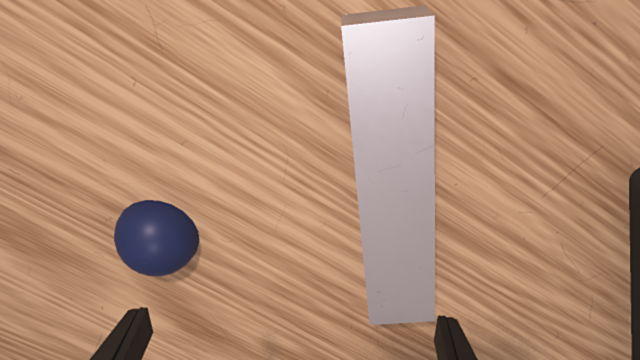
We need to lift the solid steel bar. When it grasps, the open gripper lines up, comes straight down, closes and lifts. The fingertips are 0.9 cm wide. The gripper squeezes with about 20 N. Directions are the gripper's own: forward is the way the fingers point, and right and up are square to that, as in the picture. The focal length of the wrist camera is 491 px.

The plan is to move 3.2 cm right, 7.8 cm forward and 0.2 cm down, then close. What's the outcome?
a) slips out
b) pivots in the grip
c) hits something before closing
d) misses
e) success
e

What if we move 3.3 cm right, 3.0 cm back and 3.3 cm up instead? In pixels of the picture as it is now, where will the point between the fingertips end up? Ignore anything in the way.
(479, 319)

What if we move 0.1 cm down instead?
(292, 325)

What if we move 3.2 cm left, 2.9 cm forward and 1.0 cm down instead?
(199, 273)
